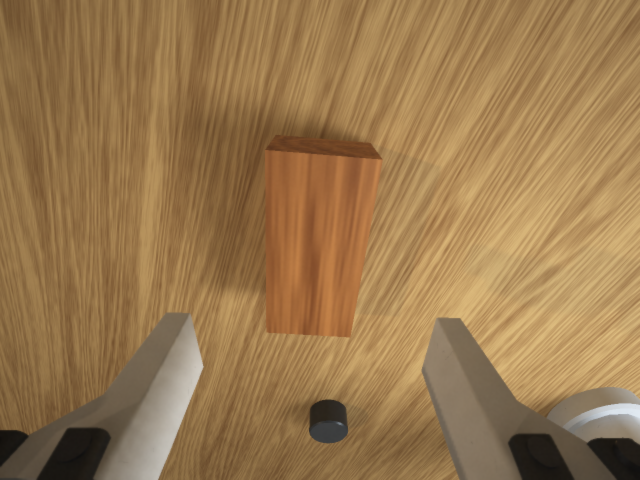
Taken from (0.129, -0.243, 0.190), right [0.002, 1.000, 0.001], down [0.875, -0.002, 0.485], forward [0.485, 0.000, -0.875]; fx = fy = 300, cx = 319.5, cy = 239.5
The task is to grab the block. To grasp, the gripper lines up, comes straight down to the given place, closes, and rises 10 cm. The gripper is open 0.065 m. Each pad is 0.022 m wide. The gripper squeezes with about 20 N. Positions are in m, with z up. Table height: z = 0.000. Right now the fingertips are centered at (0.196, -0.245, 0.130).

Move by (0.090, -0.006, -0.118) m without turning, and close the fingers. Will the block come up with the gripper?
Yes

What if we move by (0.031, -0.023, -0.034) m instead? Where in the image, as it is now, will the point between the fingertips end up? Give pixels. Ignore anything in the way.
(263, 333)

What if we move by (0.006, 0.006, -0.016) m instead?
(332, 318)

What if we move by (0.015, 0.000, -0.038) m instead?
(315, 298)

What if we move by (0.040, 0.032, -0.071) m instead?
(374, 294)
